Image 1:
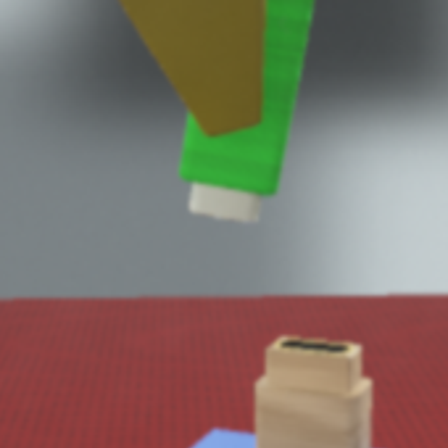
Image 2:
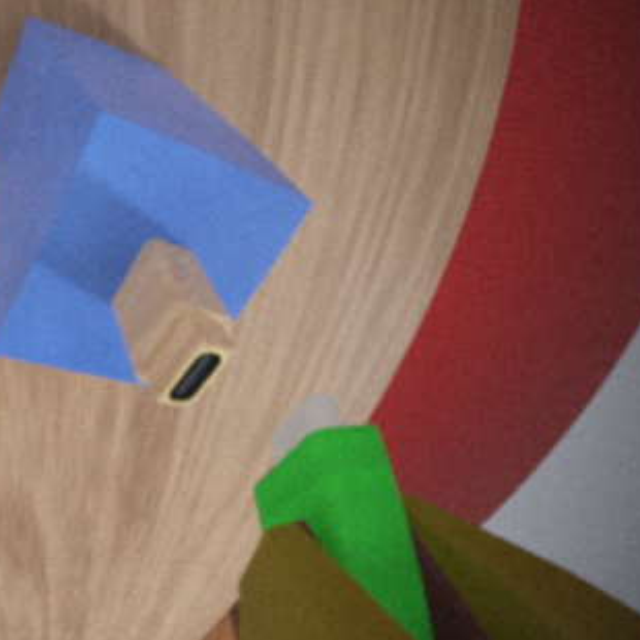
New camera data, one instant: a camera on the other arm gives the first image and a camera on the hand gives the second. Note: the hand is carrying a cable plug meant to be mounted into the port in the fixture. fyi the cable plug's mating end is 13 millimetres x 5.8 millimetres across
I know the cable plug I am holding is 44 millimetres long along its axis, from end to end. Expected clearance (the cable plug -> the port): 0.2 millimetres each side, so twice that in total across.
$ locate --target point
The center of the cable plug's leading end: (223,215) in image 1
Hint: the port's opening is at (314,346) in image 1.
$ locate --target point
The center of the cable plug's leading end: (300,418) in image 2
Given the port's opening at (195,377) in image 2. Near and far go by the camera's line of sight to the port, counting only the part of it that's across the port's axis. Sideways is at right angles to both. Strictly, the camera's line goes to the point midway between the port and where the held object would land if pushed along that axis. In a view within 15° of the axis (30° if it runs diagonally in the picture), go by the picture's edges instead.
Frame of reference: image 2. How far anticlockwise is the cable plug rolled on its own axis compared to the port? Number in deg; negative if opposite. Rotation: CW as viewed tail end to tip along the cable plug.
17
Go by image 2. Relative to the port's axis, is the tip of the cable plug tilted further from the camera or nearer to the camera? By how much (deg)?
Nearer, 7 degrees
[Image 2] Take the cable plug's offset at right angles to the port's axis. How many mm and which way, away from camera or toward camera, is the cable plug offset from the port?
12.1 mm toward the camera.
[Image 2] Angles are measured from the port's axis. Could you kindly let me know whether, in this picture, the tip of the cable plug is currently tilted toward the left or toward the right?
The tip is tilted toward the right.
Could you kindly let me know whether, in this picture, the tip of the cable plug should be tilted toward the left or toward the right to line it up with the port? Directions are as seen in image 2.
The tip should be tilted toward the left.
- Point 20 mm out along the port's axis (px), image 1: (315,241)
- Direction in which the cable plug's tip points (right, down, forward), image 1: [-0.16, 0.95, 0.28]
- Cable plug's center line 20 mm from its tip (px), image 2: (337,558)
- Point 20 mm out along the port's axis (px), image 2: (229,467)
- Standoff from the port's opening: 24.4 mm
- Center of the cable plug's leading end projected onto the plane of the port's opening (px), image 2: (238,303)
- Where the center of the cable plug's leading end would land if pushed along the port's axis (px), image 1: (223,340)
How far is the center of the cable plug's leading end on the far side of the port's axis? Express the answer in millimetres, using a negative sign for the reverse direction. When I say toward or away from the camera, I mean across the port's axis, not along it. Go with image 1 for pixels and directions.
3.6
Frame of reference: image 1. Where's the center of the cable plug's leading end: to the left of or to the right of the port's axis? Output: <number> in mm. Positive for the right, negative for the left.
-17.2
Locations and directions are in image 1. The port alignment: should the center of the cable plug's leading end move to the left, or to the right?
Right
